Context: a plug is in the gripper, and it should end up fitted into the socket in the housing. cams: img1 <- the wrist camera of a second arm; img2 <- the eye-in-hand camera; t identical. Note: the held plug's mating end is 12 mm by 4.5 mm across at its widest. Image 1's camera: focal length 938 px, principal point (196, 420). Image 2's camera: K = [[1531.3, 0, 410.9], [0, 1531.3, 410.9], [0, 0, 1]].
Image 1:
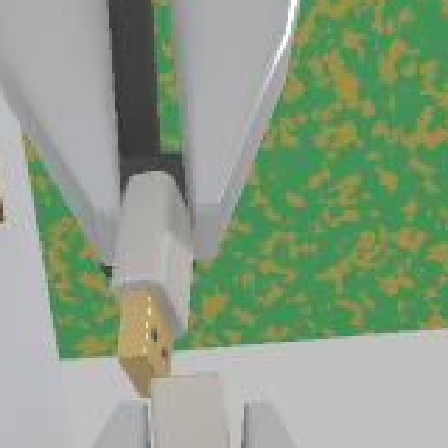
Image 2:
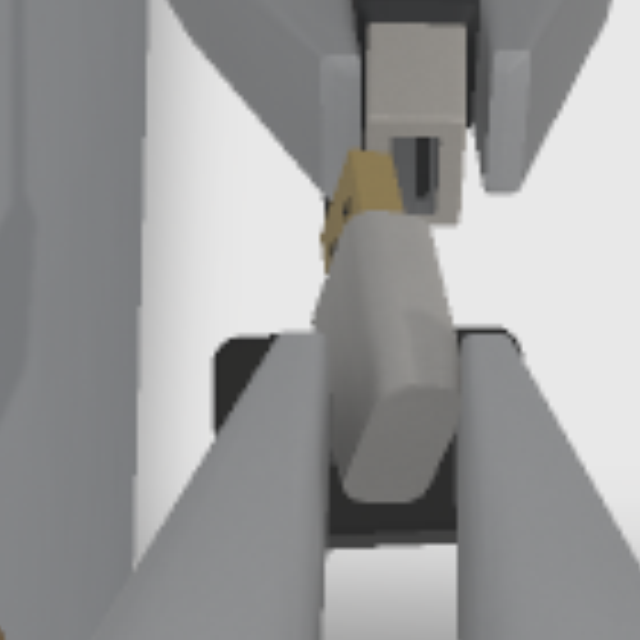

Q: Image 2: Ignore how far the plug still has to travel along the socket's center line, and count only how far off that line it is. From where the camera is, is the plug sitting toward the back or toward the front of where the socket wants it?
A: front
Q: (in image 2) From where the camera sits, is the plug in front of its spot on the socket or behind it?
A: in front
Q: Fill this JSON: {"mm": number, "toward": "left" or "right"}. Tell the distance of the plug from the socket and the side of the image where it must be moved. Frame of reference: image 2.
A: {"mm": 6.1, "toward": "right"}
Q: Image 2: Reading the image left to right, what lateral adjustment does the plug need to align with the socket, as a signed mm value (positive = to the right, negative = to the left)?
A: +6.1 mm
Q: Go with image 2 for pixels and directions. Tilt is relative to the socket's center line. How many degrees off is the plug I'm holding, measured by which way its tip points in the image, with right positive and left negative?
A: -8.6°
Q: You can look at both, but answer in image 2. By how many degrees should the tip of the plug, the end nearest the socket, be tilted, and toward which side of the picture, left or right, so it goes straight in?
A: 8.6° to the right
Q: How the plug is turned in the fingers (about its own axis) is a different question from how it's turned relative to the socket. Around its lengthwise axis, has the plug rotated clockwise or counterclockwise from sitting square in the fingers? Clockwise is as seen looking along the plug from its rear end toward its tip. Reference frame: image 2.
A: Clockwise
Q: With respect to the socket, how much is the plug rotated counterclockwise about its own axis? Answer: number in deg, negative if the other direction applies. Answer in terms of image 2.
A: -17.0
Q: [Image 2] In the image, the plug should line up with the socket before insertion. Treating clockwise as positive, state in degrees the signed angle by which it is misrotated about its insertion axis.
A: +17.0°
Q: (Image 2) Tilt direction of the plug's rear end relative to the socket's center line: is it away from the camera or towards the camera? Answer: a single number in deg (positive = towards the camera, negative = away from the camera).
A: +11.3
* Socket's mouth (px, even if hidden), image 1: (185, 395)
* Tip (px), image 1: (142, 377)
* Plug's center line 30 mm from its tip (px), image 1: (158, 223)
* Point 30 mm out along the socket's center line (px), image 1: (169, 216)
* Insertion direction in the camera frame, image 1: [0.09, 0.95, -0.31]
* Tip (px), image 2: (354, 195)
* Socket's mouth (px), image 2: (414, 176)
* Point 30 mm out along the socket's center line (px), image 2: (412, 424)
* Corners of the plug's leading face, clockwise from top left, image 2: (349, 146), (392, 152), (359, 242), (318, 236)
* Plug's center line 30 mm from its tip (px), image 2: (395, 411)
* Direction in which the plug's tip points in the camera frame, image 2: [-0.15, -0.74, 0.66]
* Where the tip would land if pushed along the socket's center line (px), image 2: (355, 166)
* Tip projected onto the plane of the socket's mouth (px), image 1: (144, 401)
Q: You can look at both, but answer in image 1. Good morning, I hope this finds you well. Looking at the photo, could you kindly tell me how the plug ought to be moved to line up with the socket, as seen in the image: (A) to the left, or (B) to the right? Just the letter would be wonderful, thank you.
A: B
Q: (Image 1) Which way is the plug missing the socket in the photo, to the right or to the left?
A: It's missing it to the left.
